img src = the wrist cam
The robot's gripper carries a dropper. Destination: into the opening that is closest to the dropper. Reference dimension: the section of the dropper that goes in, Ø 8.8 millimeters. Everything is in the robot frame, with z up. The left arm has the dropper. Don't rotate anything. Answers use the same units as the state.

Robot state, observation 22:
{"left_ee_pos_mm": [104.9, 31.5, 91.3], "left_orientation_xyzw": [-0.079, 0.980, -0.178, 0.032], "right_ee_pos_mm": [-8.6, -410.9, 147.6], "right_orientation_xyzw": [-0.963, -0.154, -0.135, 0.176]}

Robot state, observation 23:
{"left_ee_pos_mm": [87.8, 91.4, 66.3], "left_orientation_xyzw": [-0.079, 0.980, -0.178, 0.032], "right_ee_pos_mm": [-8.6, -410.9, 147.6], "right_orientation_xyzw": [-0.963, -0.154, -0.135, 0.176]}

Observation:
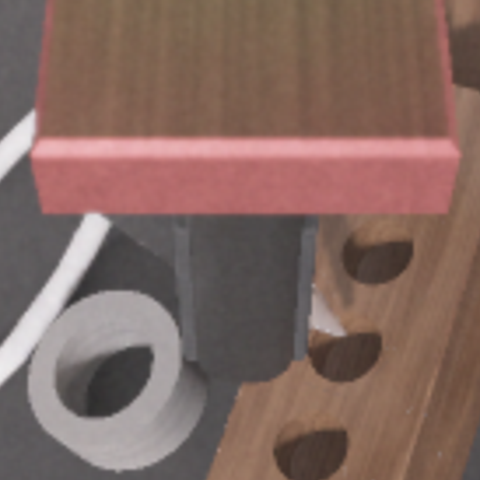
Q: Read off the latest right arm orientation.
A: [-0.963, -0.154, -0.135, 0.176]
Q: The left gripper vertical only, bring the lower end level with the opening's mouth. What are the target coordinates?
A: [87.8, 91.4, 62.2]
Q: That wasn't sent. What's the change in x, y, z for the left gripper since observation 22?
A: [-17.1, 59.9, -25.0]
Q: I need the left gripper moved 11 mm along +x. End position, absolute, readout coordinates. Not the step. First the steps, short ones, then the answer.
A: Now at [87.8, 91.4, 66.3]
Move by [11.0, 0.0, 0.0]
x: 87.8 + 11.0 = 98.8
y: 91.4 + 0.0 = 91.4
z: 66.3 + 0.0 = 66.3
=> [98.8, 91.4, 66.3]
